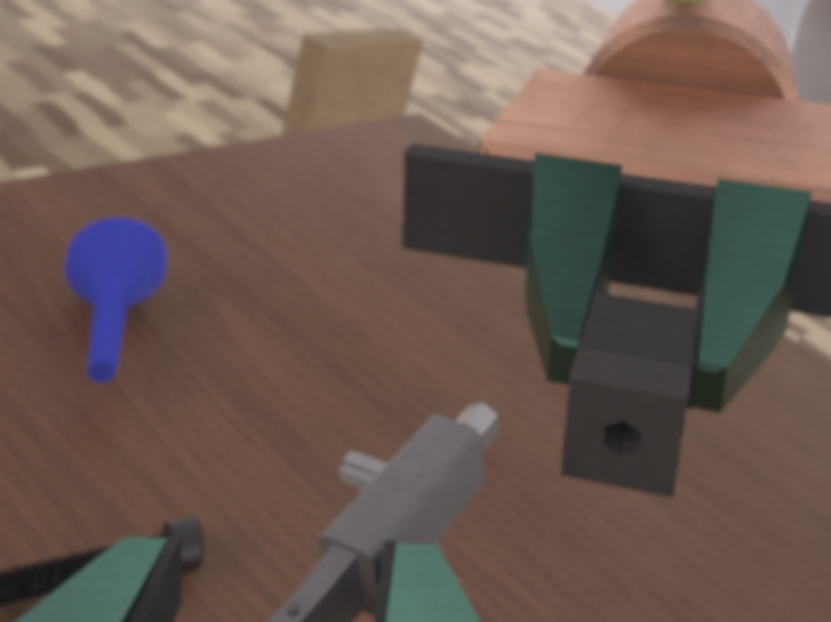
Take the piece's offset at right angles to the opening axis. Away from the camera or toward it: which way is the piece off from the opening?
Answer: toward
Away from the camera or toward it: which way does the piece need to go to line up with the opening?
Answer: away
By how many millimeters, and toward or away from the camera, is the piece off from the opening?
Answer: 2.2 mm toward the camera.
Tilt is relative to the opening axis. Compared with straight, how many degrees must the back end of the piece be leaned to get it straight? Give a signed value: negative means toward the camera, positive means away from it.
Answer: -9°
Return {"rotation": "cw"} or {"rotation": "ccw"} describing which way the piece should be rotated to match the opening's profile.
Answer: {"rotation": "cw"}
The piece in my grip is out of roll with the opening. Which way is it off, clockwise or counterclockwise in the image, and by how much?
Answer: Counterclockwise, by 6°.
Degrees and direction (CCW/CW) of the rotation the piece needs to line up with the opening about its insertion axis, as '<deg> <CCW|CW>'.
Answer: 6 CW
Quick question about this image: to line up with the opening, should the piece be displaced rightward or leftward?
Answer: It should be displaced rightward.
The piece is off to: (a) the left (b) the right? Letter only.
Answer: a
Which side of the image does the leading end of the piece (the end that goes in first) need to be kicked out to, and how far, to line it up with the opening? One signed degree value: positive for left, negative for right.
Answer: 15°
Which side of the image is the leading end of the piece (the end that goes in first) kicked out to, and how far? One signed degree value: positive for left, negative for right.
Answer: -15°
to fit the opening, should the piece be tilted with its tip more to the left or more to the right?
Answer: left
